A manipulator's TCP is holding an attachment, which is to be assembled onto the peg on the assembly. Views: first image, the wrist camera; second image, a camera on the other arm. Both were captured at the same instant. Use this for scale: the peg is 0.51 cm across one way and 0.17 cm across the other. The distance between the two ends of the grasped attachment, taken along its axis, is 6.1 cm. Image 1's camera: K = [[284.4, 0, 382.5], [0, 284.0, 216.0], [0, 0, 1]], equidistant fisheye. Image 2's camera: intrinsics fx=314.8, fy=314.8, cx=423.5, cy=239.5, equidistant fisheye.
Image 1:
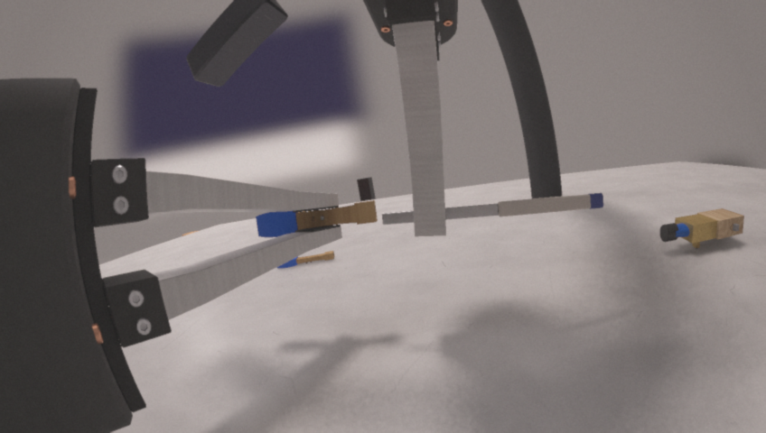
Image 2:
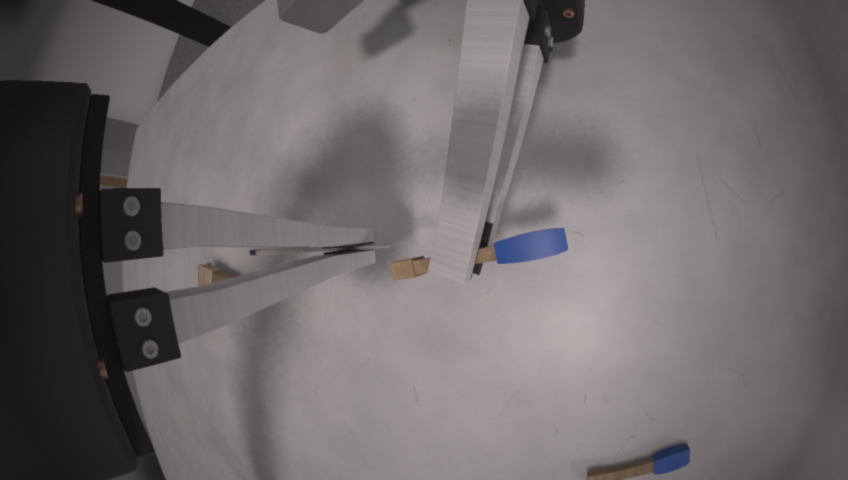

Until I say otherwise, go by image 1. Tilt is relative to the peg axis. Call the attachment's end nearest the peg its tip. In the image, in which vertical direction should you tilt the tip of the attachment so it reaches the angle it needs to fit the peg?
Down

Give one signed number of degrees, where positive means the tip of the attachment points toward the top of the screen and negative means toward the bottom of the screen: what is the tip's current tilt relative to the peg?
2

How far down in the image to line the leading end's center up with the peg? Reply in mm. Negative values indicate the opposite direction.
3.9

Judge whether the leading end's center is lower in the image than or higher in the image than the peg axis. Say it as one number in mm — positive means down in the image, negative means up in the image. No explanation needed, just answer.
-3.9

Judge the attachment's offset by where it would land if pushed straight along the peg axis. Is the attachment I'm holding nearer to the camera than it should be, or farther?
It's farther than it should be.

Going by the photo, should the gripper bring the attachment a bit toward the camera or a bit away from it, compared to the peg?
A bit toward the camera, 8.7 mm.

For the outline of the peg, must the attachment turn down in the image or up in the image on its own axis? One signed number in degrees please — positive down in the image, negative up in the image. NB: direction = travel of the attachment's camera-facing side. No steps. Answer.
0

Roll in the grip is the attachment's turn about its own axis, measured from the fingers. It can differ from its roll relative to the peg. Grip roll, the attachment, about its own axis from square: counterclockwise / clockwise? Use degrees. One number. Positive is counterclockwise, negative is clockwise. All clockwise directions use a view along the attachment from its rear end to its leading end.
0

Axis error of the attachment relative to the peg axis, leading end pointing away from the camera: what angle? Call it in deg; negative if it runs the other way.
8

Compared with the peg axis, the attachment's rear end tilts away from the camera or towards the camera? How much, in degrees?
8° towards

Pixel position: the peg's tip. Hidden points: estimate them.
(382, 219)

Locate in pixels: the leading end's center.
(375, 211)

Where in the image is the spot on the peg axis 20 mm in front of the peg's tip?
(339, 222)

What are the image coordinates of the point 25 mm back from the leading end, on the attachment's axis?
(324, 217)

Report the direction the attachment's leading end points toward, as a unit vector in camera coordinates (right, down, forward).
[0.99, -0.12, -0.08]

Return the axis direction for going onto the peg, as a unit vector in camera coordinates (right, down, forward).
[0.97, -0.08, -0.22]

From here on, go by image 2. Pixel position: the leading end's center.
(398, 269)

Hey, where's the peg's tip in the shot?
(390, 245)

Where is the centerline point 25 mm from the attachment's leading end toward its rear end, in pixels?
(460, 258)

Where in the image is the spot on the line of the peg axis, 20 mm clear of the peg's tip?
(437, 243)

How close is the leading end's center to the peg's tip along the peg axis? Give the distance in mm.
4.9 mm

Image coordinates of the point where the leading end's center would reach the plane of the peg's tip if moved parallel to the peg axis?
(387, 269)

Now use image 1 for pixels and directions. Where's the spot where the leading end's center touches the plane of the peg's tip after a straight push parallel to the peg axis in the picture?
(385, 210)
